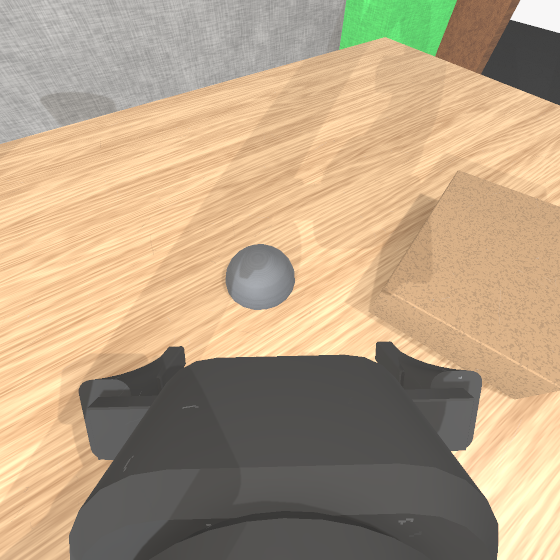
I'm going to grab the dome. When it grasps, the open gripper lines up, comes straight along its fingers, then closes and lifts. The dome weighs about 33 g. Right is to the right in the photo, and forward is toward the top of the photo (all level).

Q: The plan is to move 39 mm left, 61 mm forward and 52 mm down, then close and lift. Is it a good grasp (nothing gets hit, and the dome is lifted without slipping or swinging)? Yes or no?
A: No

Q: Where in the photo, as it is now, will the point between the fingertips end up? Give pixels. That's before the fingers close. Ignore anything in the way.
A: (232, 296)

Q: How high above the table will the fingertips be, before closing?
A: 8 mm

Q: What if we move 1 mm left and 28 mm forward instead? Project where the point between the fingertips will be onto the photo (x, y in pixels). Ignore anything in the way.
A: (278, 302)
